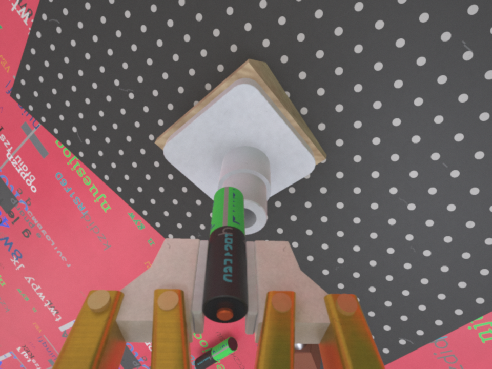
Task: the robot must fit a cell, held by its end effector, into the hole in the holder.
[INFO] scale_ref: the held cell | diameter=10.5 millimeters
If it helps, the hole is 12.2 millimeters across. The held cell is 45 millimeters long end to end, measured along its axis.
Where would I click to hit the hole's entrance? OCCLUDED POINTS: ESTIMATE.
(242, 218)

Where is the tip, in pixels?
(228, 198)

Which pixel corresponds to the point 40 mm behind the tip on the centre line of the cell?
(225, 296)

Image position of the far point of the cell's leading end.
(227, 209)

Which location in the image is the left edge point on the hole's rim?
(227, 216)

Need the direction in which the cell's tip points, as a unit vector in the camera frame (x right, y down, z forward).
[-0.02, -0.55, 0.84]

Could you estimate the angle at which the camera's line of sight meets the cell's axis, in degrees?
36°

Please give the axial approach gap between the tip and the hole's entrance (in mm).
11.0 mm

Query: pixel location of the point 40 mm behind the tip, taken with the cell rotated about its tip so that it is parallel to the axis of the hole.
(214, 304)

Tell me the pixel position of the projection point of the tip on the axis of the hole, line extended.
(240, 238)

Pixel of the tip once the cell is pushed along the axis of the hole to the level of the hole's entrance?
(231, 179)

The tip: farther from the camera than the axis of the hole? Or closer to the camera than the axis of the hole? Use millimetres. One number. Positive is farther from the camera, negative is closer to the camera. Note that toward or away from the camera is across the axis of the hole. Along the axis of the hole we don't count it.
-20.0

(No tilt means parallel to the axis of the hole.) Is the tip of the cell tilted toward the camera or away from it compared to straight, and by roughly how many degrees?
Away from the camera, 6°

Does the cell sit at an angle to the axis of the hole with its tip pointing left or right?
left

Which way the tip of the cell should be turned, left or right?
It should be turned to the right.
